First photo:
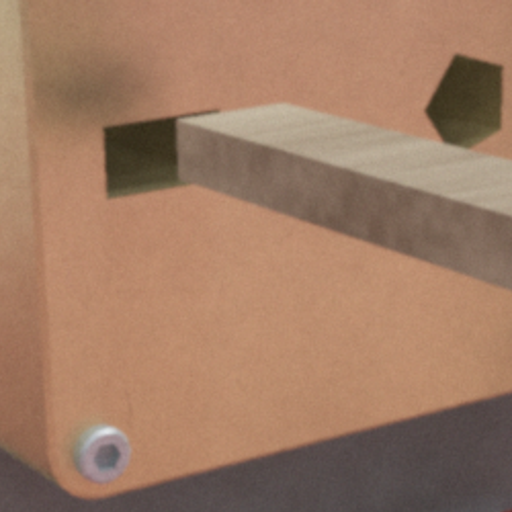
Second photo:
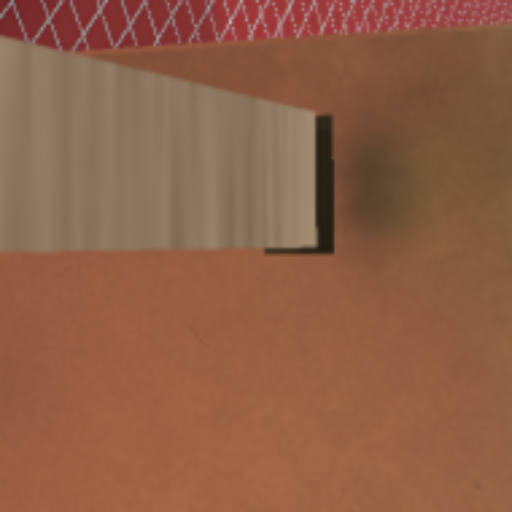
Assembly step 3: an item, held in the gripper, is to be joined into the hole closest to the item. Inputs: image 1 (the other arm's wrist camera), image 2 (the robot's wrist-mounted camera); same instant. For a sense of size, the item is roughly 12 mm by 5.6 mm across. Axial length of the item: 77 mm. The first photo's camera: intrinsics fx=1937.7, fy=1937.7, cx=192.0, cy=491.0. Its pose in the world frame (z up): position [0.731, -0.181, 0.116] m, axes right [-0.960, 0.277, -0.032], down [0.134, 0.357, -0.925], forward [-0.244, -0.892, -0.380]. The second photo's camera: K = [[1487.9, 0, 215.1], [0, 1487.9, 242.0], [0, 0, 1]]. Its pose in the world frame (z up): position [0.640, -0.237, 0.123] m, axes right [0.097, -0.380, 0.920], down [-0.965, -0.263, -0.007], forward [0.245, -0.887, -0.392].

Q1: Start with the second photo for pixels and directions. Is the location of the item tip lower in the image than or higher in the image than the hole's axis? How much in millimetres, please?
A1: 0 mm
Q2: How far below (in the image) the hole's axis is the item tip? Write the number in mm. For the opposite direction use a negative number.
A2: 0
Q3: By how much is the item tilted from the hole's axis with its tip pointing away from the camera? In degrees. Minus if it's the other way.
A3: 0
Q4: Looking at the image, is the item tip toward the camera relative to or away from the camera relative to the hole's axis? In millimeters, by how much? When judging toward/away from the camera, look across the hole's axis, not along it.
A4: Toward, 3 mm
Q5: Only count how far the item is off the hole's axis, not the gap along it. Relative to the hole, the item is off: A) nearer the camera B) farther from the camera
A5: A
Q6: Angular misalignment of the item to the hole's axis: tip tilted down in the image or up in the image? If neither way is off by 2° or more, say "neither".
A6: neither
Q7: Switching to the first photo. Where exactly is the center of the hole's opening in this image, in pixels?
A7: [163, 154]
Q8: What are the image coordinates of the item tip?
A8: [231, 140]
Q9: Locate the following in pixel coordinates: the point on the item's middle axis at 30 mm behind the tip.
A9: [427, 197]
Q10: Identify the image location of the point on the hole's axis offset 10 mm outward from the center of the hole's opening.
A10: [216, 171]
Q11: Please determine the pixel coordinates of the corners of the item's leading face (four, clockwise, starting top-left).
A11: [176, 119], [283, 102], [284, 161], [178, 179]
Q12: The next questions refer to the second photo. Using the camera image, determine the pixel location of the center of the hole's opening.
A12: [298, 185]
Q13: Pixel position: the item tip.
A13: [285, 180]
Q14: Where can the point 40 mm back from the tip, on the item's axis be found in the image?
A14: [74, 158]
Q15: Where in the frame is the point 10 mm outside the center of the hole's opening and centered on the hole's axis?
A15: [261, 182]
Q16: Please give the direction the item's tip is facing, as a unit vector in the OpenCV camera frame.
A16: [0.38, 0.00, 0.92]
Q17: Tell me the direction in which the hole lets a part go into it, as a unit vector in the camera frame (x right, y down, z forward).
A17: [0.39, 0.00, 0.92]
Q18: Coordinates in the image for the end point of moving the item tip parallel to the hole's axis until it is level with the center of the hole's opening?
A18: [331, 185]
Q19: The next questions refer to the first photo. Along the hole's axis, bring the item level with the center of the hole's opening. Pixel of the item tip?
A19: [162, 119]
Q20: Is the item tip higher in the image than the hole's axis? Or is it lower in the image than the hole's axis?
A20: Higher
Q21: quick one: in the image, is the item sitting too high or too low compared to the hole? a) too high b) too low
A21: a
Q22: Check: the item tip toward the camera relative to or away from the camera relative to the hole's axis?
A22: Toward
